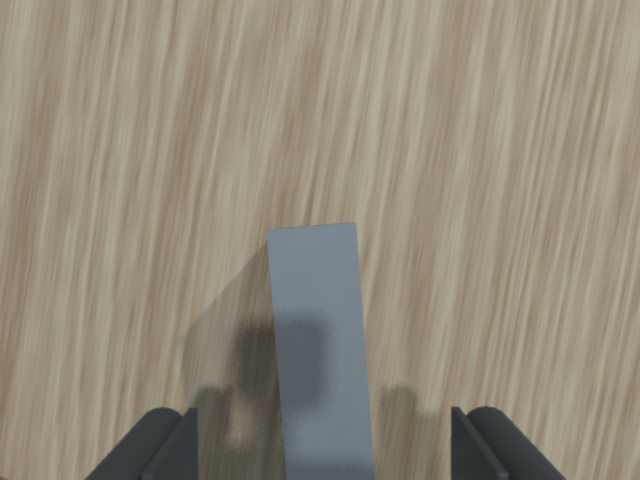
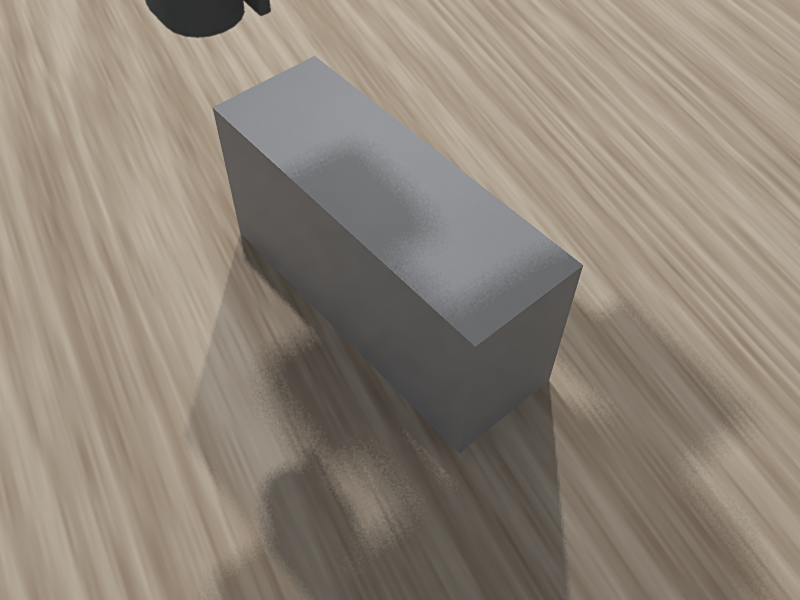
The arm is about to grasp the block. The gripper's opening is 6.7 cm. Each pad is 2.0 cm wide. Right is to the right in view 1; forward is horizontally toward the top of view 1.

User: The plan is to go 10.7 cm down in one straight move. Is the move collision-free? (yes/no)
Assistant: yes
